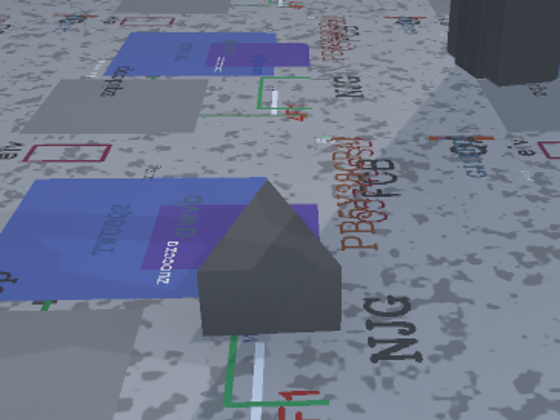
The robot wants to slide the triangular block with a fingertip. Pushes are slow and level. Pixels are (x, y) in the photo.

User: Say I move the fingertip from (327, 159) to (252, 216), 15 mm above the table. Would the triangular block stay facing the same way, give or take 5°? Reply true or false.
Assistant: false

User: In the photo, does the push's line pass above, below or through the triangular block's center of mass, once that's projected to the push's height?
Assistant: Above it

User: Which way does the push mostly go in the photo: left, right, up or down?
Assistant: left
